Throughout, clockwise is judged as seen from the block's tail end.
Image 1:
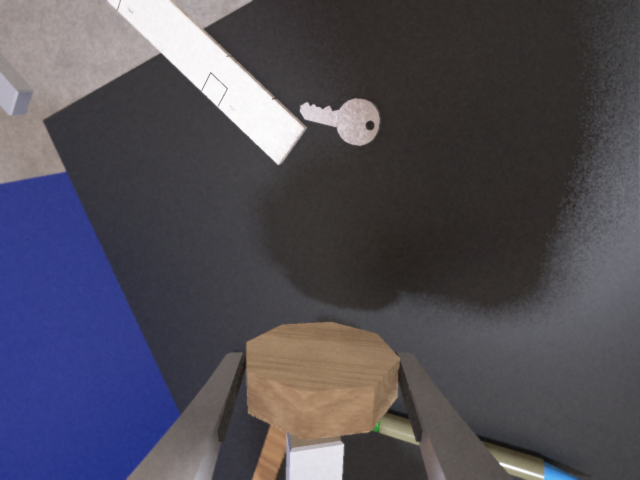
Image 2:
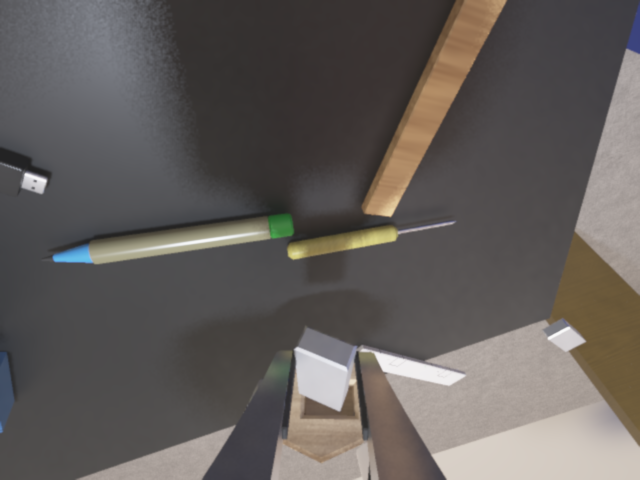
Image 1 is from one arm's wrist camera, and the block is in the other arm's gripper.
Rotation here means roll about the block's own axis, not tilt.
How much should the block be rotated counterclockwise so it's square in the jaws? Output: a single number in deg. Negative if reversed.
22
